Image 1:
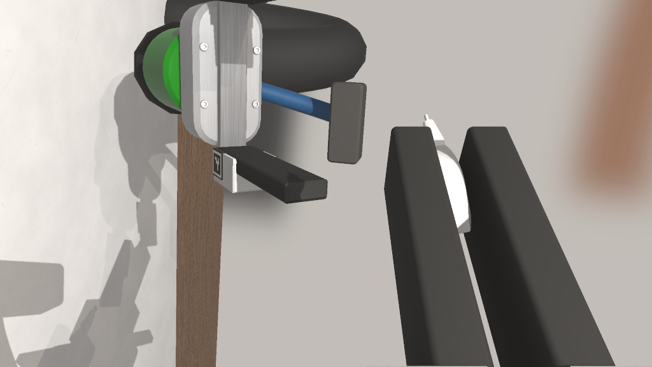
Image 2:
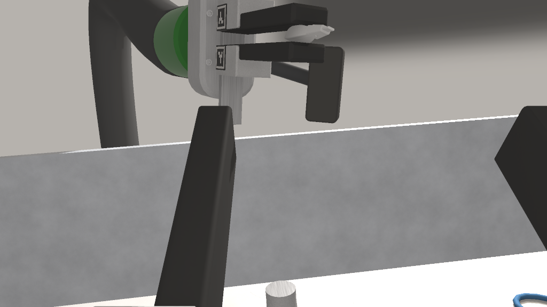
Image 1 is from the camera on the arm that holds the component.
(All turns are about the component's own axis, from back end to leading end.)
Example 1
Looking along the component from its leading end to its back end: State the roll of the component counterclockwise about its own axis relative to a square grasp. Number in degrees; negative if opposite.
-18

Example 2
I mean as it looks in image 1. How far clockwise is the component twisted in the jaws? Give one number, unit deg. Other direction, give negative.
-18

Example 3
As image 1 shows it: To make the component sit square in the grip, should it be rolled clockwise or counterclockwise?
Clockwise
